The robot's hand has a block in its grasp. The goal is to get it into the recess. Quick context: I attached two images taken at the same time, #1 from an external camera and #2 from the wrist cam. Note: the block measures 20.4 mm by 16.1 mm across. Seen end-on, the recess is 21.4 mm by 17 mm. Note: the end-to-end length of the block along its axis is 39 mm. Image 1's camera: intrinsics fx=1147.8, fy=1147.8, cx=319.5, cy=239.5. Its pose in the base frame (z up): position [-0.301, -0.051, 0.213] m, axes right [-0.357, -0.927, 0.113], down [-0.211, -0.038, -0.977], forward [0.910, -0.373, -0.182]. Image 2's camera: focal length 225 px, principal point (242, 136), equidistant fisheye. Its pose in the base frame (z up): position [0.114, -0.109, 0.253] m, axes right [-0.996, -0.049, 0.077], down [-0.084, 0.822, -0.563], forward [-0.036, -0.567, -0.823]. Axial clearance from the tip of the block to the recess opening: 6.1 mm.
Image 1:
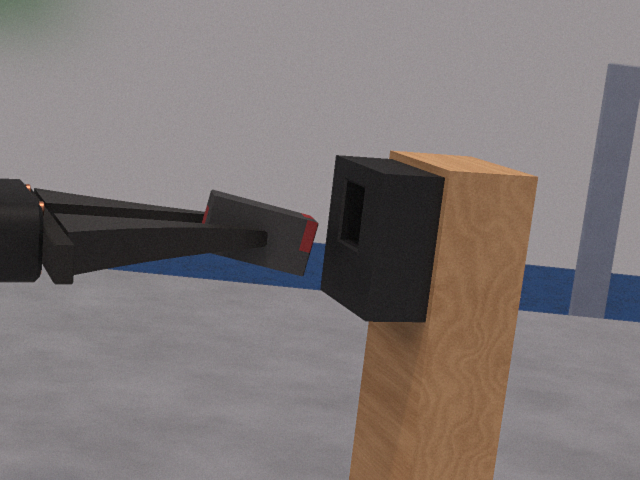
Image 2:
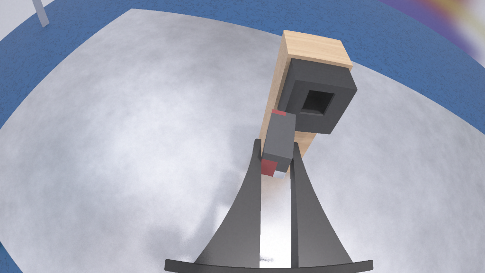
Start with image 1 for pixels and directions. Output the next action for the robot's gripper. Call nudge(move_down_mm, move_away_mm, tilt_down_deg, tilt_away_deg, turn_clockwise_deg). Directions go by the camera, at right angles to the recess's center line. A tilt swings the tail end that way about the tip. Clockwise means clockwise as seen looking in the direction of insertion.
nudge(-12.0, -24.5, 12, -9, 0)

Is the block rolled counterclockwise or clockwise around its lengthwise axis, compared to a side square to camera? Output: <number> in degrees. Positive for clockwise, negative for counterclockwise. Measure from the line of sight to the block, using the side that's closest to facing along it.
8.0
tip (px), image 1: (307, 245)
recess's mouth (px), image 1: (350, 214)
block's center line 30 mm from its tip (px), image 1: (229, 225)
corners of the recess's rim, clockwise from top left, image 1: (345, 180), (364, 188), (356, 249), (338, 239)
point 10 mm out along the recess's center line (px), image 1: (324, 213)
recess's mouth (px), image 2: (317, 103)
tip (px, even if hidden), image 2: (281, 122)
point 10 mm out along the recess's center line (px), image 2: (319, 115)
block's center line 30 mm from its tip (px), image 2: (276, 155)
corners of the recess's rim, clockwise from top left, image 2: (309, 90), (334, 94), (323, 115), (300, 112)
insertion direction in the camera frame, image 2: [0.05, -0.82, 0.57]
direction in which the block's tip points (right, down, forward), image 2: [0.22, -0.68, 0.70]
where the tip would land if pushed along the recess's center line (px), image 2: (280, 116)
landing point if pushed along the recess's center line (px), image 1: (323, 246)

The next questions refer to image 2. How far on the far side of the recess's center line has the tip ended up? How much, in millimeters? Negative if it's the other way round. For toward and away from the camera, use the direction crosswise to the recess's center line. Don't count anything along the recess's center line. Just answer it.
7

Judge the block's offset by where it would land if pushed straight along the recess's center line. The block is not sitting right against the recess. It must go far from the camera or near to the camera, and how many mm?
Near to the camera, by 7 mm.
